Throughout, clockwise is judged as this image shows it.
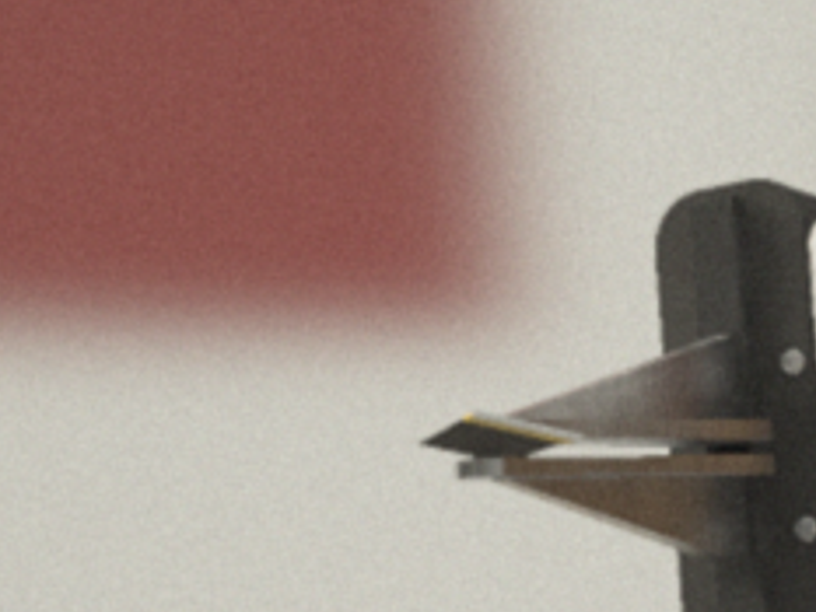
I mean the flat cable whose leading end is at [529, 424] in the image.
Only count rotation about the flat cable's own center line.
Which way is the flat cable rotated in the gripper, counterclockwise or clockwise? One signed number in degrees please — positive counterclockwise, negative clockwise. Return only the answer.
-16
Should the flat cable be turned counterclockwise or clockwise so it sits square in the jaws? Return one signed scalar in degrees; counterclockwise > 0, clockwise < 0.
16
